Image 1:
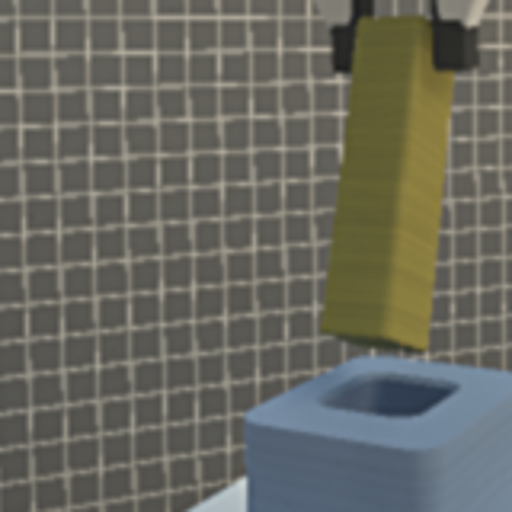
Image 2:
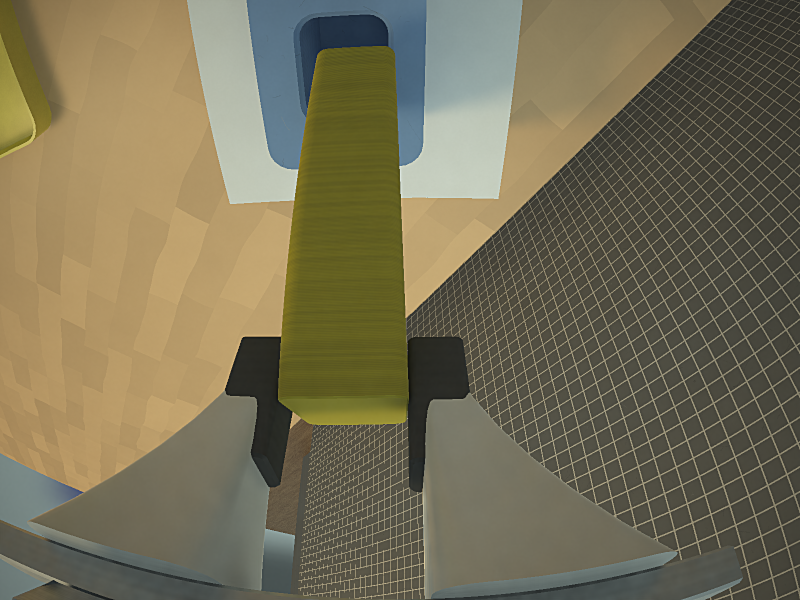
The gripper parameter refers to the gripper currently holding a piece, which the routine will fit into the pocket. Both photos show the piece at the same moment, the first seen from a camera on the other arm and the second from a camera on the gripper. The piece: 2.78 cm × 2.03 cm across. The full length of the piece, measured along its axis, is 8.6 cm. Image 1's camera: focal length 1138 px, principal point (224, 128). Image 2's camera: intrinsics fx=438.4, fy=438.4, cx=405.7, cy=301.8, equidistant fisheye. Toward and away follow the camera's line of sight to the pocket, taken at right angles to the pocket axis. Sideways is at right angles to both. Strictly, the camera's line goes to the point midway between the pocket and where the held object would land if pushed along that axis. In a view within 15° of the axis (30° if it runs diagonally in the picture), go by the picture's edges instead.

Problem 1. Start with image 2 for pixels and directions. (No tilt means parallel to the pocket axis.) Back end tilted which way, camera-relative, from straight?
Away from the camera.
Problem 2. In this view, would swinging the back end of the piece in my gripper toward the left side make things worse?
No
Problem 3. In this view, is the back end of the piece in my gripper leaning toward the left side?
No
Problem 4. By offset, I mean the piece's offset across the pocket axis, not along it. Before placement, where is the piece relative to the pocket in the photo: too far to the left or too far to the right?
It's too far to the right.
